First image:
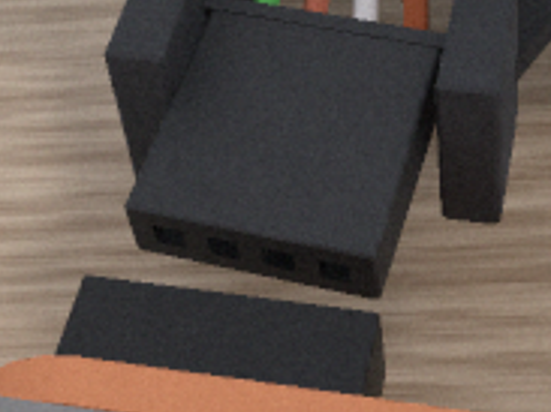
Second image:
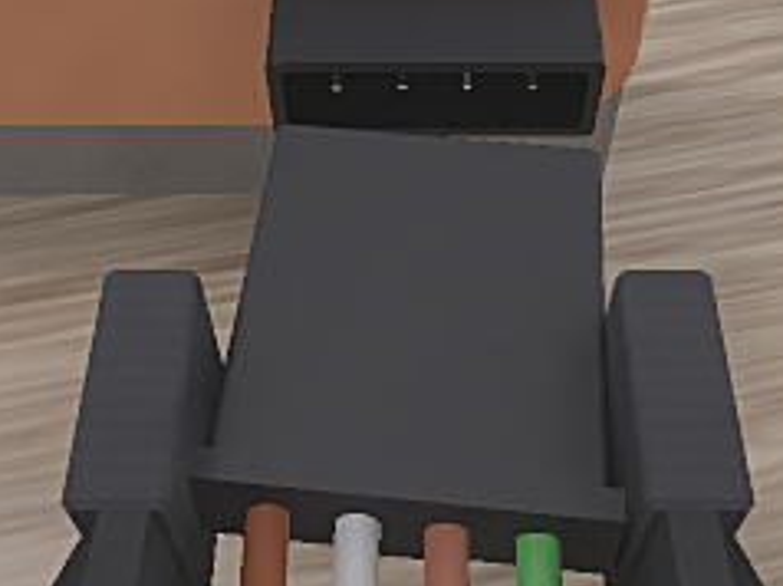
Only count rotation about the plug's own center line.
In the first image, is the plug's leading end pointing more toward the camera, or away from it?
toward

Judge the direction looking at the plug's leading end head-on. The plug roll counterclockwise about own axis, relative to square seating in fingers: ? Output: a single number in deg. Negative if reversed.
0

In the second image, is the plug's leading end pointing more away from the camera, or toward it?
away
